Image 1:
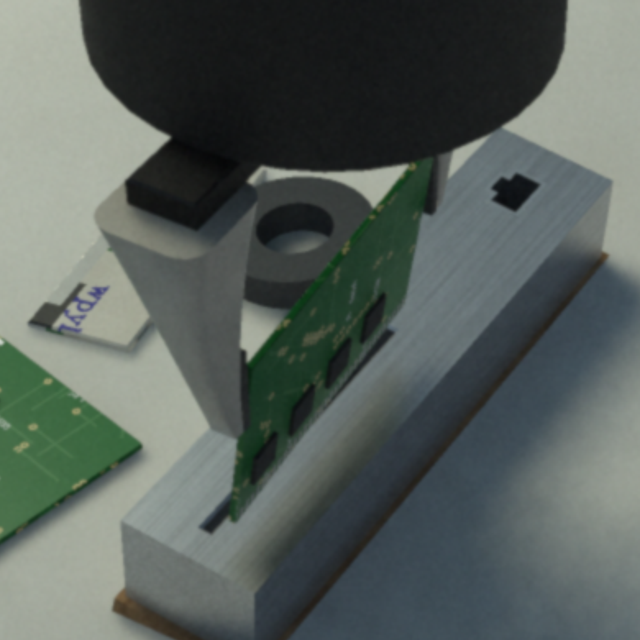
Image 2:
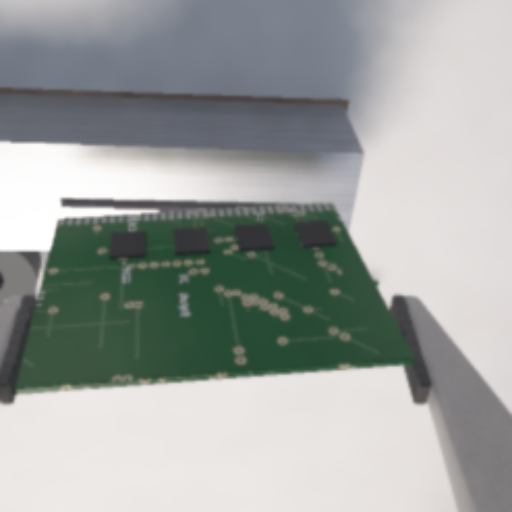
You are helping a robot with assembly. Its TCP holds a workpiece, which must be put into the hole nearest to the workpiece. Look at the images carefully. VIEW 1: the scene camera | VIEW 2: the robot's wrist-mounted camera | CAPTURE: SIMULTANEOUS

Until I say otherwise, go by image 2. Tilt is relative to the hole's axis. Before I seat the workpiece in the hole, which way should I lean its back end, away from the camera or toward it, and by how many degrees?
Away from the camera, by 6.3 degrees.
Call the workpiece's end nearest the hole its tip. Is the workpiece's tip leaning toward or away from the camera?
It's leaning away from the camera.
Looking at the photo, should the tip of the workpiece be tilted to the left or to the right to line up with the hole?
To the right.
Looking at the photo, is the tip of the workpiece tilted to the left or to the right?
To the left.
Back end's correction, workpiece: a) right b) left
b
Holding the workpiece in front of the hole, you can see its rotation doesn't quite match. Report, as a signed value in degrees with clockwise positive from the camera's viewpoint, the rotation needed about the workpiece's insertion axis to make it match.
+3.3 degrees
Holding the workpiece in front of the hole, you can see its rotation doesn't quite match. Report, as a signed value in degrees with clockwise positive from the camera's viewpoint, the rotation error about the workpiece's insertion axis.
-3.3 degrees
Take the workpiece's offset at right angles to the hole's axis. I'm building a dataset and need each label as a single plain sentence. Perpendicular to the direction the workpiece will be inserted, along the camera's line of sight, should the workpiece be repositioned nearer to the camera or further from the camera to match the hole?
It should be repositioned further from the camera.
